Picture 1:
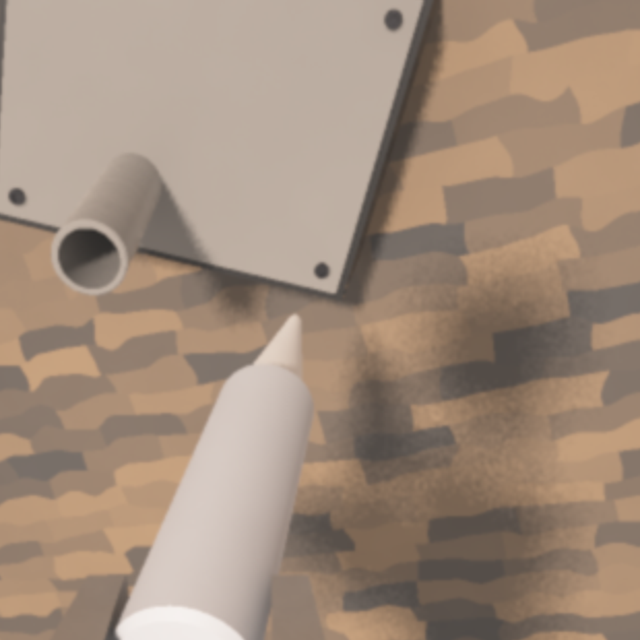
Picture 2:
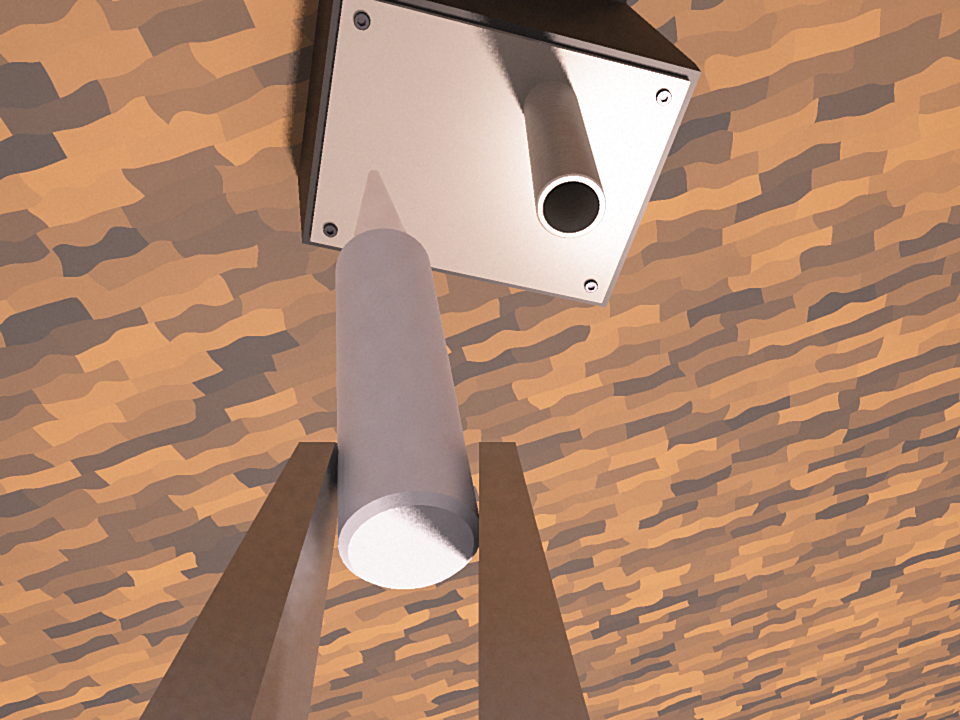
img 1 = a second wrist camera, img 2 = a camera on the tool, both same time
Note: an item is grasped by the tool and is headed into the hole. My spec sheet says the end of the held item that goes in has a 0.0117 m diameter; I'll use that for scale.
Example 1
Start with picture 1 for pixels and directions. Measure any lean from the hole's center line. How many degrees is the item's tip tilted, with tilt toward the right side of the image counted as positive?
8°
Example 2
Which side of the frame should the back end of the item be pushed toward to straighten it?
Right
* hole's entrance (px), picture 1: (89, 259)
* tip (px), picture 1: (295, 320)
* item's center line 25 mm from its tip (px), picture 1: (277, 375)
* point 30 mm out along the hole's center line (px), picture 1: (55, 317)
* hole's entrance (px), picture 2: (571, 207)
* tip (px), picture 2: (373, 175)
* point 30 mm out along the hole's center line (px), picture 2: (586, 281)
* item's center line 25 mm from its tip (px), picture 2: (379, 235)
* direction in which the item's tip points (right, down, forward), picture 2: [-0.15, -0.60, 0.79]
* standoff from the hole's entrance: 6.4 mm
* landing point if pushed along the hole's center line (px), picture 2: (377, 162)
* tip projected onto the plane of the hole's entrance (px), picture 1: (294, 308)
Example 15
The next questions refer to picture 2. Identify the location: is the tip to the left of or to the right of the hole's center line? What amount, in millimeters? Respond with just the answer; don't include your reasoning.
40.5 mm left
